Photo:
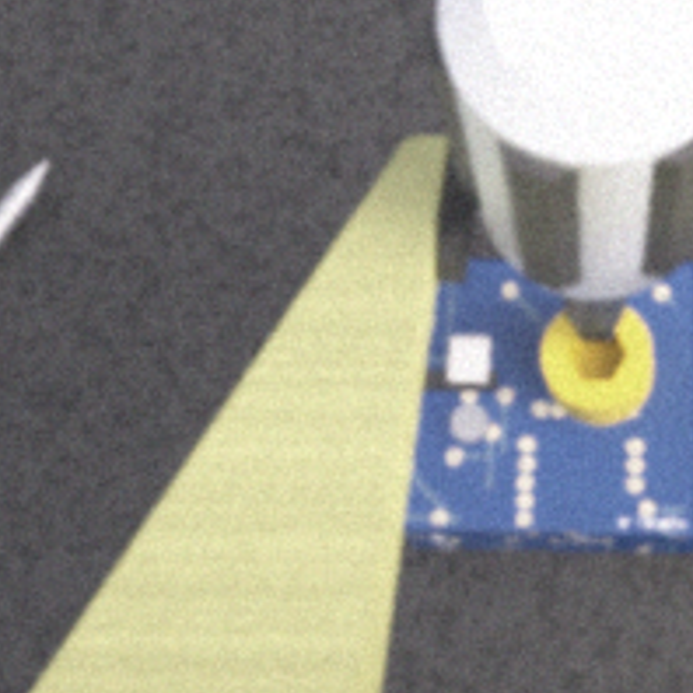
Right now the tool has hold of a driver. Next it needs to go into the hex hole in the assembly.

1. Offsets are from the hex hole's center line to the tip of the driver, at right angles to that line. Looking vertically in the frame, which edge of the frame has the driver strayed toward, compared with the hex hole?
The top edge

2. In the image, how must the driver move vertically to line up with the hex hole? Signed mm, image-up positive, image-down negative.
-4 mm

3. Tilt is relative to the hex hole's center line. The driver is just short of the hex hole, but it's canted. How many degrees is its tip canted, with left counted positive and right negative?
+2°

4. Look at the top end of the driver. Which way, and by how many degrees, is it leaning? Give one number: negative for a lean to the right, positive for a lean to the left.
-2°

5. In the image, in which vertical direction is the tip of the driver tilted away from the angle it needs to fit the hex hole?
Up
